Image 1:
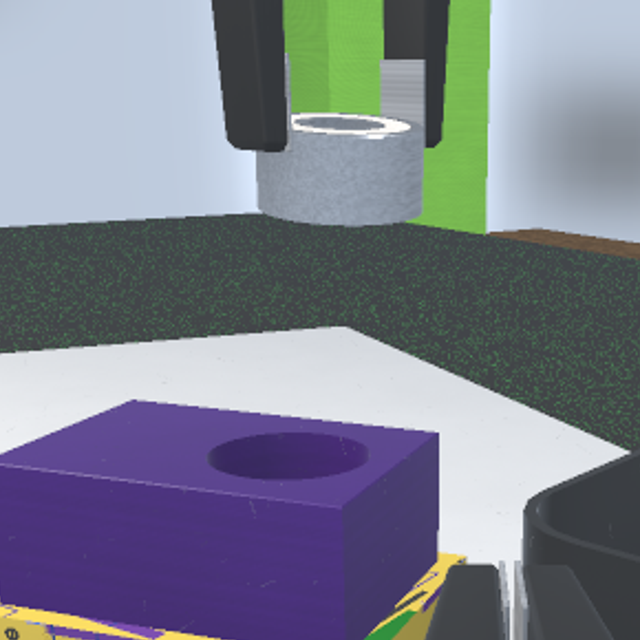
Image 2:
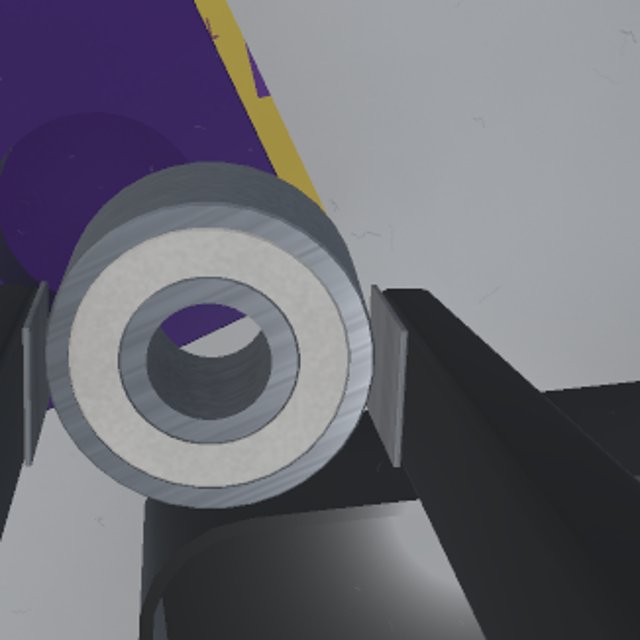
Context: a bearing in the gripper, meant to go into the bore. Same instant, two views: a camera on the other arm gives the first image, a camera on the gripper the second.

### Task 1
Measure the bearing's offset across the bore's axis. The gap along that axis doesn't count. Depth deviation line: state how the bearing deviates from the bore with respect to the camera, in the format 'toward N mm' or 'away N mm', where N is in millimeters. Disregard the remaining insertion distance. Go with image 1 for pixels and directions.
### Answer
away 11 mm
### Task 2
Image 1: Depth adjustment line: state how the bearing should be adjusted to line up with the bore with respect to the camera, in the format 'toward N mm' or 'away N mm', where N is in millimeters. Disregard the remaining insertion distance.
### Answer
toward 11 mm
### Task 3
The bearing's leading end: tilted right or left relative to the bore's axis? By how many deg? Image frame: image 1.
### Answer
Left, 1 degree
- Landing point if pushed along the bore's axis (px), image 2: [200, 219]
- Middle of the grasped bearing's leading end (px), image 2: [211, 305]
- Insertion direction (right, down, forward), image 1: [-0.03, 0.94, 0.35]
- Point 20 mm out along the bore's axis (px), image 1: [286, 366]
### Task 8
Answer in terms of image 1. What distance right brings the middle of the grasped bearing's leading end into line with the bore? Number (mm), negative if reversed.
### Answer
-13
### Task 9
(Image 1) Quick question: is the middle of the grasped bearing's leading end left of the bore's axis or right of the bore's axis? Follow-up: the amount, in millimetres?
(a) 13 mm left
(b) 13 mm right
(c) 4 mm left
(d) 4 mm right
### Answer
b
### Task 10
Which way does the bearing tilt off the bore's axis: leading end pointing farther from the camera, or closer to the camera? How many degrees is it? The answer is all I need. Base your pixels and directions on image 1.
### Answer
Farther, 6 degrees
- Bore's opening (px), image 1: [289, 454]
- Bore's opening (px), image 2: [95, 224]
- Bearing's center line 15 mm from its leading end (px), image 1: [340, 136]
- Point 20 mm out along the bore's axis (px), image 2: [87, 251]
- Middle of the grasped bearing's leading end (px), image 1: [340, 208]
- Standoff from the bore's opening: 52 mm
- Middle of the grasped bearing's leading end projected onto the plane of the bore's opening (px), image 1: [345, 439]
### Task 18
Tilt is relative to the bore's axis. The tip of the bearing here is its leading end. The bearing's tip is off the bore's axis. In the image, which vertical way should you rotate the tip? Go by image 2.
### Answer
Down
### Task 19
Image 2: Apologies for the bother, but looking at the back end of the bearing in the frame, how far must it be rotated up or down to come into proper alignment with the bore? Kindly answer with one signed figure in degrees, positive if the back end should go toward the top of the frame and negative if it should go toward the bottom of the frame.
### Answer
+5°
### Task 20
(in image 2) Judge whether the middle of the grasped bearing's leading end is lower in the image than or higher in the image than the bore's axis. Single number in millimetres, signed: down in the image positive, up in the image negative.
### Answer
-1
